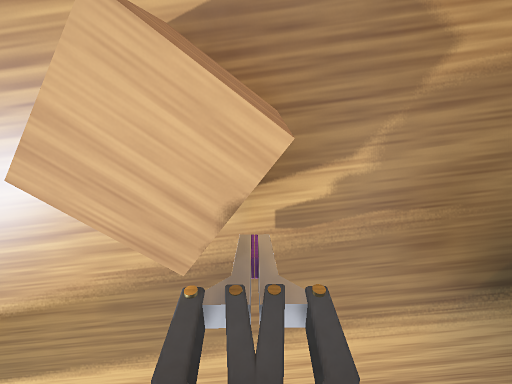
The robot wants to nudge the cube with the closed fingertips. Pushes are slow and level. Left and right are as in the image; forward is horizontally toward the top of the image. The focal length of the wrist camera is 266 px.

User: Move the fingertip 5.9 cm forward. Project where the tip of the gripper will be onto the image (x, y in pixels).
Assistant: [254, 118]

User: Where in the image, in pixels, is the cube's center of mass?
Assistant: [174, 136]

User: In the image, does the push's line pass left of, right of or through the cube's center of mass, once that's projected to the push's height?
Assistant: Right of it

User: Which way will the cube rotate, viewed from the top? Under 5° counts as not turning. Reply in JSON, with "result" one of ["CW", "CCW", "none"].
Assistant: {"result": "CCW"}
